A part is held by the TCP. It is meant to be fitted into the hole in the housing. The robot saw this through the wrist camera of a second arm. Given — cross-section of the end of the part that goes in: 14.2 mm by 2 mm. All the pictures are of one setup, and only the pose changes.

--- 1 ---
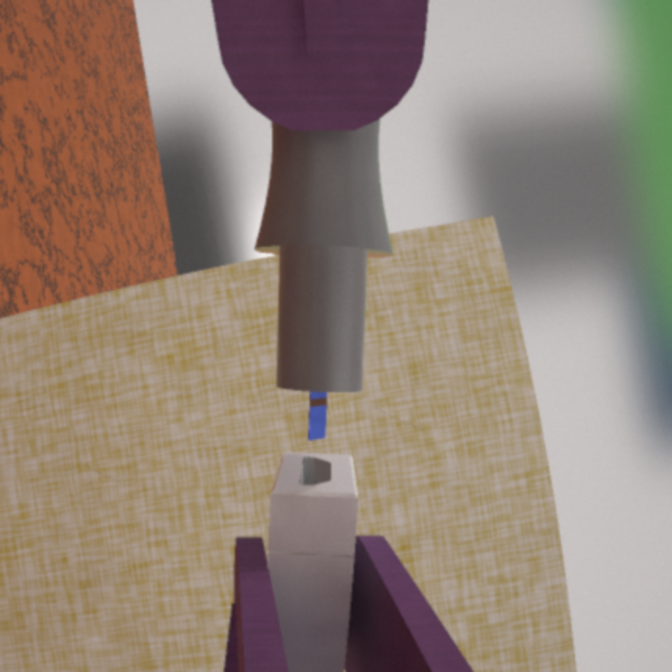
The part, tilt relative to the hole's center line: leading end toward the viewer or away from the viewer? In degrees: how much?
Toward, 1°
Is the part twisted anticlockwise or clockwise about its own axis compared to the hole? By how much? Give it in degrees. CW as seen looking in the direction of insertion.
0°
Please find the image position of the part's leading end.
[317, 431]

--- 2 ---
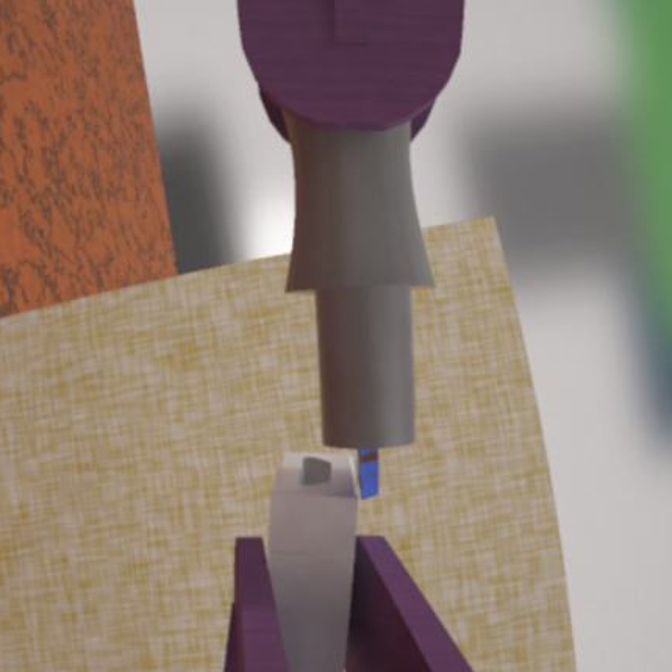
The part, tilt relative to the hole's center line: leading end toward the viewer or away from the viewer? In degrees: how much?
Toward, 1°
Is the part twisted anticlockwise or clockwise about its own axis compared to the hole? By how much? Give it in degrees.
0°
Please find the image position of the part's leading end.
[367, 485]

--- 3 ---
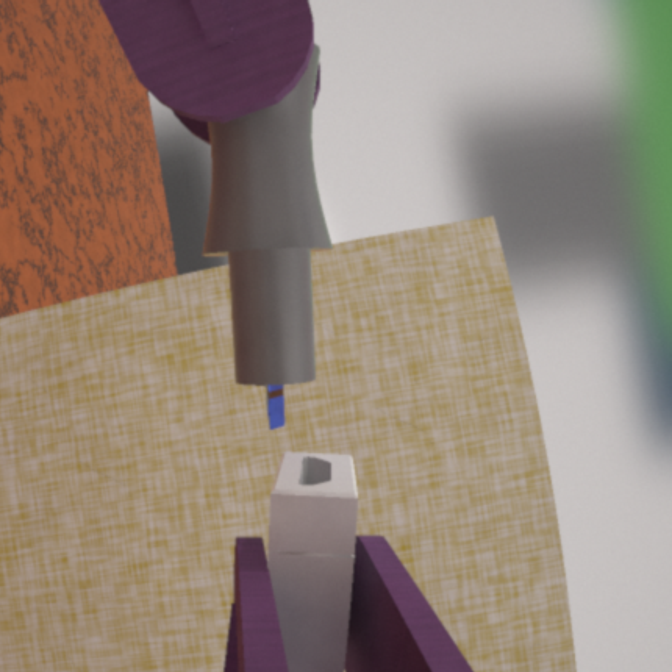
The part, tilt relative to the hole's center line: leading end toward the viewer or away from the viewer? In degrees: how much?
Away, 2°
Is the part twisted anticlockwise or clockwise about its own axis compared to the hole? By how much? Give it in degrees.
Anticlockwise, 6°
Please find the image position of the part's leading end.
[275, 419]

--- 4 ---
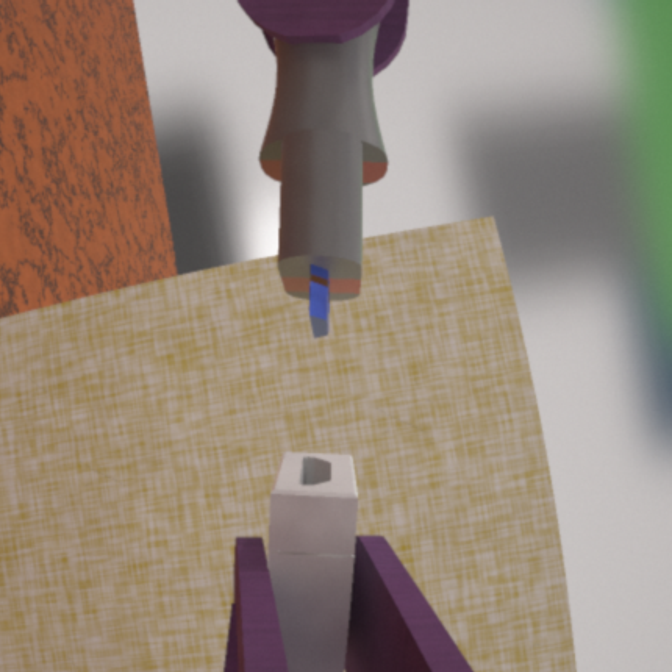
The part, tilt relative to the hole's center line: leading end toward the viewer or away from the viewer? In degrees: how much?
Toward, 14°
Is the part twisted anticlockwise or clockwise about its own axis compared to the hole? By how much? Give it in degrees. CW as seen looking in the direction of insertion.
Clockwise, 2°
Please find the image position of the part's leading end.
[319, 327]
